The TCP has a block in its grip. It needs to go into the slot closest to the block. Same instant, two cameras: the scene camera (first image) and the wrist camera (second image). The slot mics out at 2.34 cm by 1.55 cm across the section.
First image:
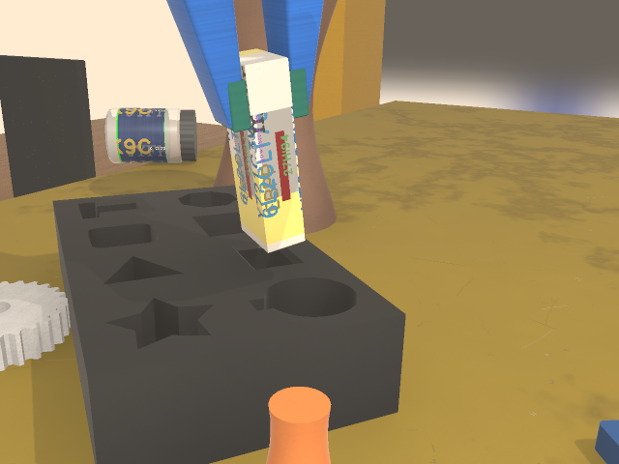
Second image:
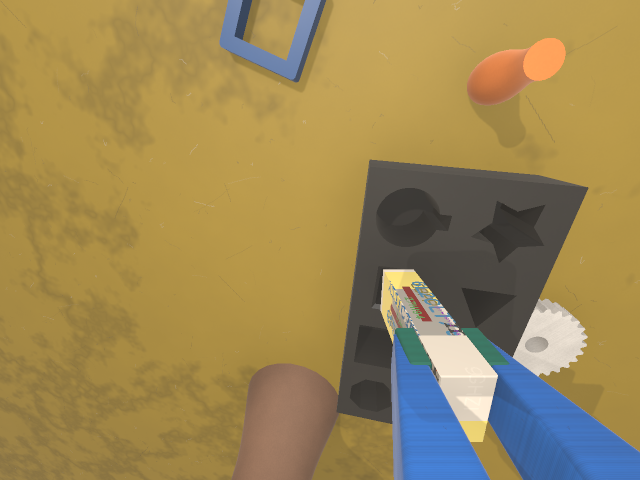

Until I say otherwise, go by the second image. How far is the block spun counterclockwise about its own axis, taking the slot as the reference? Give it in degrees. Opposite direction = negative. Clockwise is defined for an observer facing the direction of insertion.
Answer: 5
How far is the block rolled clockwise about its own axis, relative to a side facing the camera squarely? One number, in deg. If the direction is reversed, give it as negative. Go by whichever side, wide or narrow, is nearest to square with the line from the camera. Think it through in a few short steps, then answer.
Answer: Across its leading end, its midline runs from (381, 289) to (411, 289)
Square to the camera, that would run from (383, 296) to (409, 283)
So it's rolled about 30° clockwise
So: 30
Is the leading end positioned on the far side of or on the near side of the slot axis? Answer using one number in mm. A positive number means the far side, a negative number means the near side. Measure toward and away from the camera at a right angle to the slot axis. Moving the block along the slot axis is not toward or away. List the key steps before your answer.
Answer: The second image: leading end at (396, 289), slot at (392, 290)
The first image: leading end at (272, 235), slot at (266, 253)
Let g be the gap along the axis, d the offset away from the second image's camera, and s the offset to the right in the second image
s ≈ 1.8 mm
In the second image it looks -0.1 mm out along the axis: 0.55 g + 0.84 d - 0.01 s = -0.1
In the first image it looks 6.6 mm out along the axis: 0.94 g + 0.28 d - 0.22 s = 6.6
Solving: g = 9.3 mm, d = -6.2 mm
So: -6.2
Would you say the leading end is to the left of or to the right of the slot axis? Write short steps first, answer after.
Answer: Leading end at (396, 289), slot at (392, 290)
Gap along the axis ≈ 9.3 mm
Pushed straight in, it lands at (394, 280)
Its miss has a component of 3.5 px right
Scale that way ≈ 1.9 px/mm
Offset = 3.5 / 1.9 = 1.8 mm
So: right
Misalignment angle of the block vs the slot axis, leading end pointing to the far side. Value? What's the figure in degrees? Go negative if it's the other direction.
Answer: 2
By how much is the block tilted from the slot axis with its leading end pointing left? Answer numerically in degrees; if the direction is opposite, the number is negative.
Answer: 10
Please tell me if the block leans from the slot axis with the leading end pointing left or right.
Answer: left
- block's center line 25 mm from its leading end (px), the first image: (265, 172)
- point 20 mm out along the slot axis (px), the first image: (266, 203)
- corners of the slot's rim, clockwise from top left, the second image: (381, 269), (411, 273), (403, 310), (375, 305)
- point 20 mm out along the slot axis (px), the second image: (396, 313)
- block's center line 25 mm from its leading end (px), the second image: (412, 319)
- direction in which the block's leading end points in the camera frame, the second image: [0.00, -0.28, 0.96]
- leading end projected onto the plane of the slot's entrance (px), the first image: (272, 259)
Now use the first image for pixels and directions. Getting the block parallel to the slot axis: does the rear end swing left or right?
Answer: right
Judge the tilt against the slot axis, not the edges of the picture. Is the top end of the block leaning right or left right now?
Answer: Left
